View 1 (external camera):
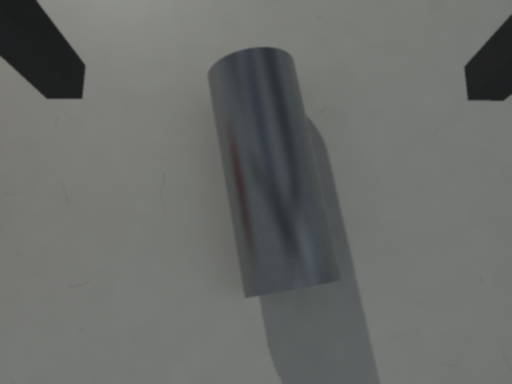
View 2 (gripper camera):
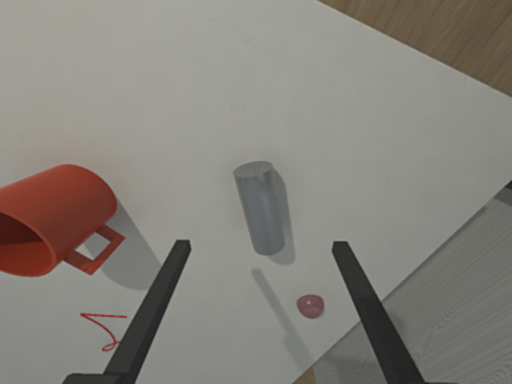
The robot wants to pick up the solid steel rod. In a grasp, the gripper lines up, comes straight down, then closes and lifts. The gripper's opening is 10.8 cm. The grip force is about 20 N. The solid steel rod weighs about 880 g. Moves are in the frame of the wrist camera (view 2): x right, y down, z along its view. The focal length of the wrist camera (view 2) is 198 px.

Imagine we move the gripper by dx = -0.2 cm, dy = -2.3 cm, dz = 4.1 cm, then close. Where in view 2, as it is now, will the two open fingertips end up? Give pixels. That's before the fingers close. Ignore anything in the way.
(202, 209) and (313, 210)

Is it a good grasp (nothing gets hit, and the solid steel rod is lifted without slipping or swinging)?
No.

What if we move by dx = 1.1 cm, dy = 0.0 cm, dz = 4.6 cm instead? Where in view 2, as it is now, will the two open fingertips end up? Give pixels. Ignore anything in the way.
(216, 232) and (325, 233)

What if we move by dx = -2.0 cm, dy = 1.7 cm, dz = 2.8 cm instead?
(179, 255) and (298, 256)

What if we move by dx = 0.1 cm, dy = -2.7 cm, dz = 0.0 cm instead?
(192, 209) and (334, 210)

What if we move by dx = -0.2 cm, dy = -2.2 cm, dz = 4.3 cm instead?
(202, 210) and (313, 210)

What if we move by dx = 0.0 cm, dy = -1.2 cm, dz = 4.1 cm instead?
(204, 221) and (316, 222)

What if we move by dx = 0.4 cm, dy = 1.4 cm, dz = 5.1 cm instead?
(210, 245) and (316, 246)

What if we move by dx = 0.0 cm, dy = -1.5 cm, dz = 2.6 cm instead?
(200, 220) and (320, 221)
